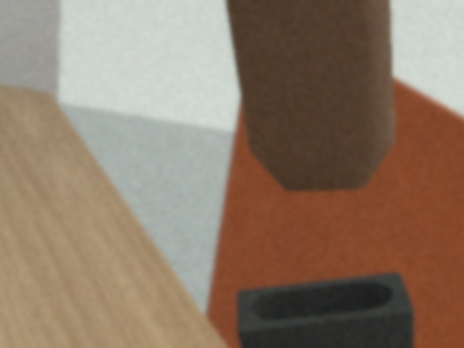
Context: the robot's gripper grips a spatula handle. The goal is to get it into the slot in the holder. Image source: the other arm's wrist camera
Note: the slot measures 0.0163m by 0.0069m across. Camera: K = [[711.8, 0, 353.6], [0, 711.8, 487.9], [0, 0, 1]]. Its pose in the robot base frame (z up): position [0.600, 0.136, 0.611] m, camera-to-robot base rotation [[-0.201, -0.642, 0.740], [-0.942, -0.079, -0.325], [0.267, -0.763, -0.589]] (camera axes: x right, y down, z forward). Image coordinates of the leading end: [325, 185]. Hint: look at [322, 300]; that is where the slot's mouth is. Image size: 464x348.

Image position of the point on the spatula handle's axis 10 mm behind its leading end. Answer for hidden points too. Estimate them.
[314, 78]

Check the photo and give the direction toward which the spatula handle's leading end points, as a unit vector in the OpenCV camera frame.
[0.07, 0.74, 0.66]

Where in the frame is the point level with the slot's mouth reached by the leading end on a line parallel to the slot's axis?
[334, 289]

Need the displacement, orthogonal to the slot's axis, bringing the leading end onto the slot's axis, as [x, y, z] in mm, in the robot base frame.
[-2.2, 1.8, -0.6]

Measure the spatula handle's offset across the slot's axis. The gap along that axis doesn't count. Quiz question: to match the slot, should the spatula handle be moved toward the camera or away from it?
Toward it

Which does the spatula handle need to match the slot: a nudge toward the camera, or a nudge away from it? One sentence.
It needs a nudge toward the camera.

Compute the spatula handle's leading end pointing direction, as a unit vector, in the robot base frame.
[0.00, -0.34, -0.94]

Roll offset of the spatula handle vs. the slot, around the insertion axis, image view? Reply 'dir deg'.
cw 13

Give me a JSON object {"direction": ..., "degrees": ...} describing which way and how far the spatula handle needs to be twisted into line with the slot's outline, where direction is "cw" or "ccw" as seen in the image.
{"direction": "ccw", "degrees": 13}

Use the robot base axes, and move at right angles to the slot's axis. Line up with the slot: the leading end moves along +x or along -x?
-x

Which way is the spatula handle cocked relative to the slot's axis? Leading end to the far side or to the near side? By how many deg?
0°
